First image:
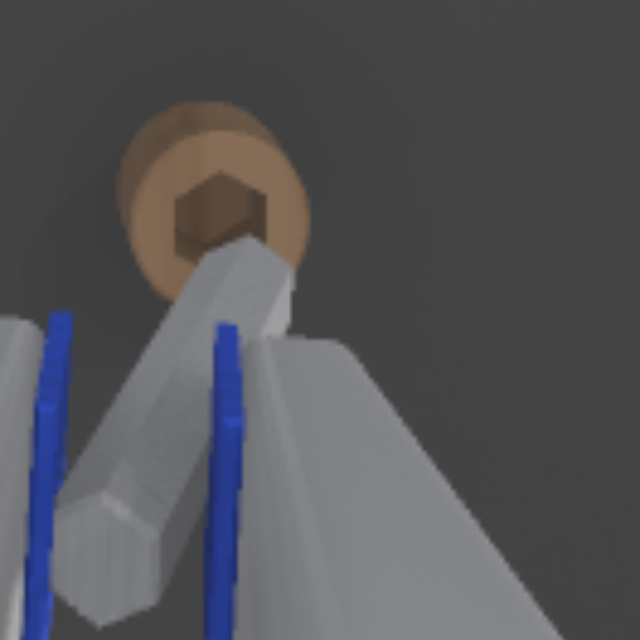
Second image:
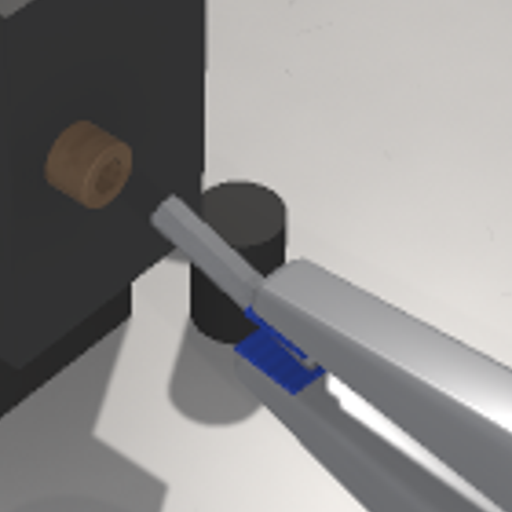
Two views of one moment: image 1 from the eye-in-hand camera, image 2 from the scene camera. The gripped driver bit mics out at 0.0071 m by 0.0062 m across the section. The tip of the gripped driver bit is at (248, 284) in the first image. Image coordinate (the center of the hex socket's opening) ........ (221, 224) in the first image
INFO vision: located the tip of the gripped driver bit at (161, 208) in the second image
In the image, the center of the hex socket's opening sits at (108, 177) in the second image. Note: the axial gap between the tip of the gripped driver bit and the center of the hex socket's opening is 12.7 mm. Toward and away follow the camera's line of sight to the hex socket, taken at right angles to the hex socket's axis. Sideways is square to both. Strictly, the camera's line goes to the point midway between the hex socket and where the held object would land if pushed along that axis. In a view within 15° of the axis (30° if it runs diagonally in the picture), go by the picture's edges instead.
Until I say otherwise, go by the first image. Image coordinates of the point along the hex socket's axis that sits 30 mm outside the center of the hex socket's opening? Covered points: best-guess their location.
(293, 372)

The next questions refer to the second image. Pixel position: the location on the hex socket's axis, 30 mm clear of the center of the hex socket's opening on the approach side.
(232, 253)

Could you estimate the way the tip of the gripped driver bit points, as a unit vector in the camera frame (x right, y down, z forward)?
[-0.71, -0.67, 0.21]

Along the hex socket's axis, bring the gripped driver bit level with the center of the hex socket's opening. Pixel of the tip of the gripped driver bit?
(109, 176)

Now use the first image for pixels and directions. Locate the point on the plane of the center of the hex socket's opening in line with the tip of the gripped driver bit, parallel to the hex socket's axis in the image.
(221, 228)

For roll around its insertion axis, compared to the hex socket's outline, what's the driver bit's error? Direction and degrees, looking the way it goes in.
Clockwise 5°

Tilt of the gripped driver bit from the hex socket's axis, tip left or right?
Right

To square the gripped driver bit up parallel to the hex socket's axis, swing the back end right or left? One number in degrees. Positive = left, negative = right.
-19
